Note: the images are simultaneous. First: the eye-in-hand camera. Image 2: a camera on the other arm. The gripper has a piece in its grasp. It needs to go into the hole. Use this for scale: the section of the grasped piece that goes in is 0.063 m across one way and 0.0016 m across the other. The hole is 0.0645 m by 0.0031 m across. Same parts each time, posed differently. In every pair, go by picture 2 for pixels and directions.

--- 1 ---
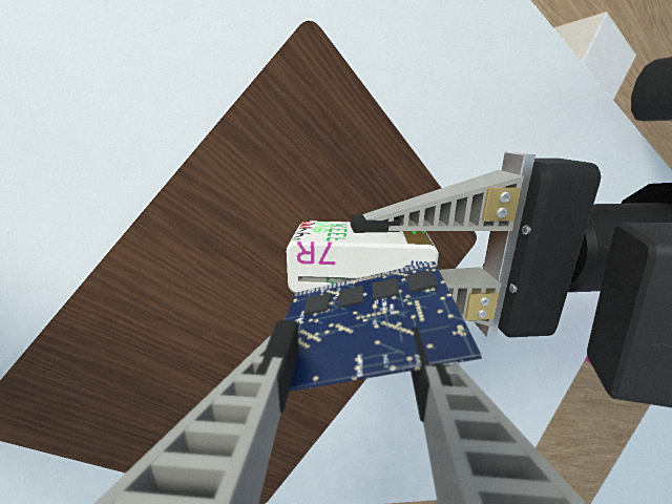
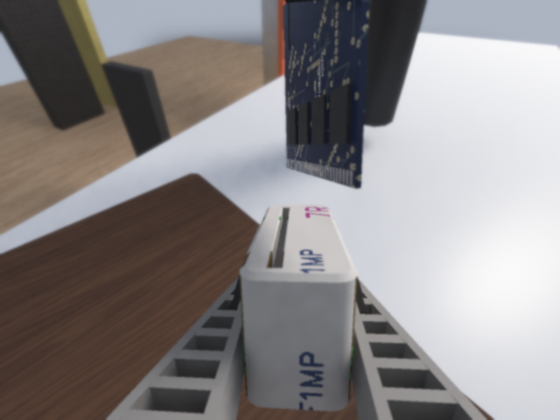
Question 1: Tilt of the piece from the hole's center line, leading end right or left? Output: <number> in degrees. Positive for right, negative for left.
+1

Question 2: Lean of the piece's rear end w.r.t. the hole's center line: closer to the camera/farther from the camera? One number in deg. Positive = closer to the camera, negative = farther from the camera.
0
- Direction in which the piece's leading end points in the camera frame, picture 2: [0.03, 0.97, 0.25]
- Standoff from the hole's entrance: 18.4 mm

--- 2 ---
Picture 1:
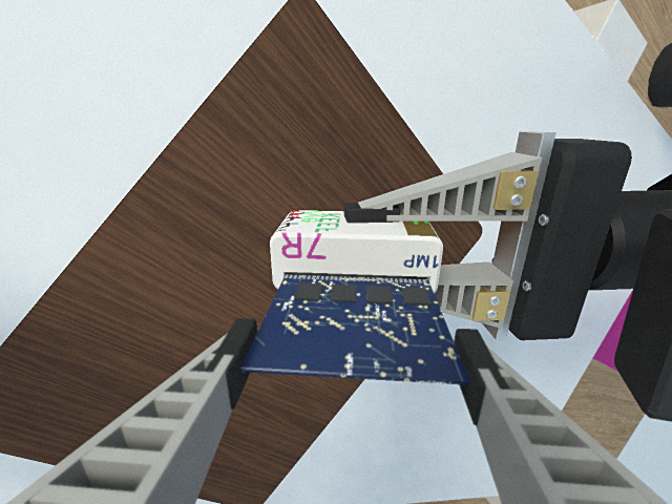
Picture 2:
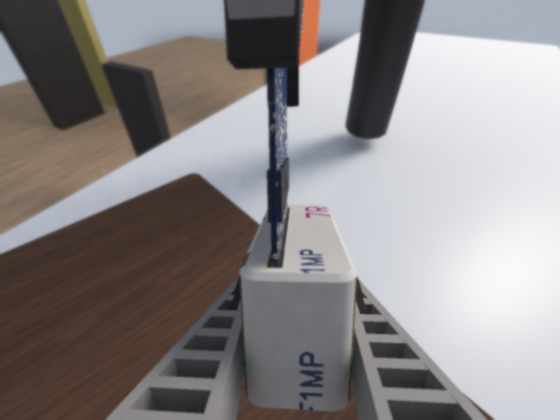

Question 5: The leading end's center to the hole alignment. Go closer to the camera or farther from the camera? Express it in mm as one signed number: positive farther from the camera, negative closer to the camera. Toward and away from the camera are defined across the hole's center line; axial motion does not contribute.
0.0

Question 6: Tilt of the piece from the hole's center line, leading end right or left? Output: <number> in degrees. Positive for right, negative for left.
0

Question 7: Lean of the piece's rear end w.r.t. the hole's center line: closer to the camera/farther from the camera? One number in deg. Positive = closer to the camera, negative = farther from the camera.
0
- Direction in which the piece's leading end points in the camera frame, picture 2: [0.02, 0.97, 0.26]
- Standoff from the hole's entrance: 0.2 mm

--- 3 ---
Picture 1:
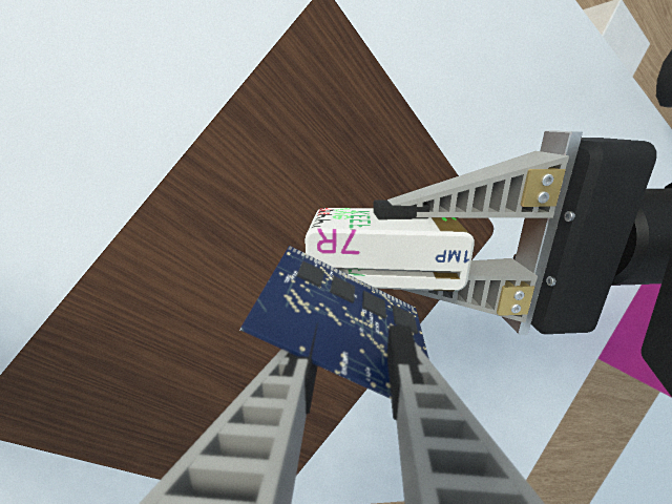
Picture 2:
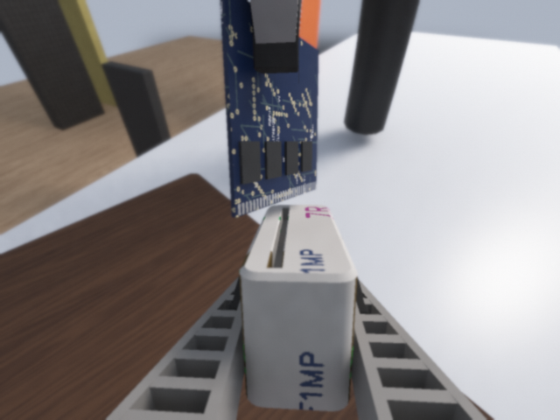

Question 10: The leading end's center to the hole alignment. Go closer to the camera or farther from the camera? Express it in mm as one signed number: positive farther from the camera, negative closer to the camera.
-15.8

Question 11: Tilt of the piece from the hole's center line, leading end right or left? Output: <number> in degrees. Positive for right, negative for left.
0

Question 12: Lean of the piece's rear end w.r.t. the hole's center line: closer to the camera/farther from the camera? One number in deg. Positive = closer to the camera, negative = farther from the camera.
-1
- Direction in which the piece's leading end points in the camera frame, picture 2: [0.02, 0.97, 0.24]
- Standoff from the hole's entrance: 6.6 mm

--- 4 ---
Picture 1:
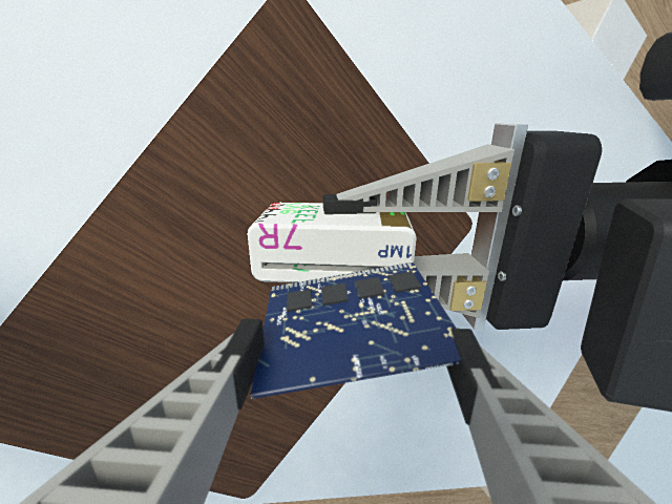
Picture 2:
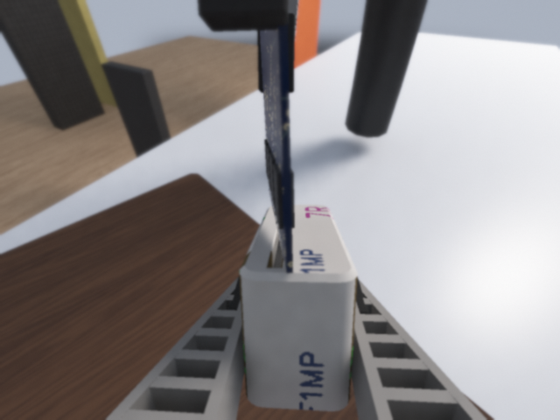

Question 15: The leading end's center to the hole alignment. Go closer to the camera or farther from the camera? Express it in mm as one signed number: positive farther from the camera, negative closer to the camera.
+4.9

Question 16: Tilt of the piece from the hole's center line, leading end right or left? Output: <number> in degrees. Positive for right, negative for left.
+1

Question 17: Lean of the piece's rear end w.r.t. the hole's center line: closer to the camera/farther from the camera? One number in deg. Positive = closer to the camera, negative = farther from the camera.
+8
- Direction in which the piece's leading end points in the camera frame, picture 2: [0.04, 0.92, 0.39]
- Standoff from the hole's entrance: 4.5 mm
